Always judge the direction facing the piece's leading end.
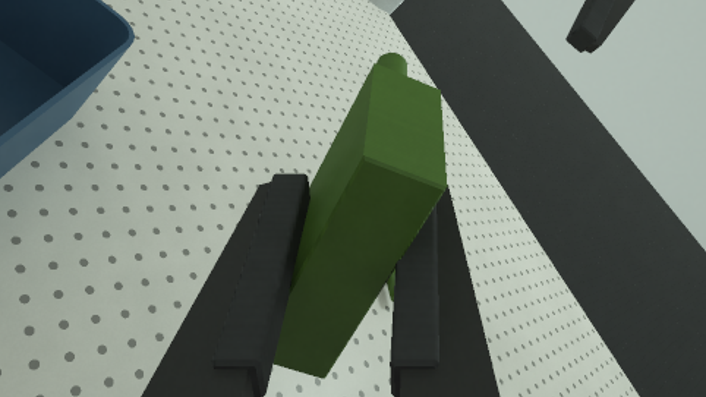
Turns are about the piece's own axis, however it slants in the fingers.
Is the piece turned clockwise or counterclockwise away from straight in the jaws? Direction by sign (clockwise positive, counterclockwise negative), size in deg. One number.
-26.3
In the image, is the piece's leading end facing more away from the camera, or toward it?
away
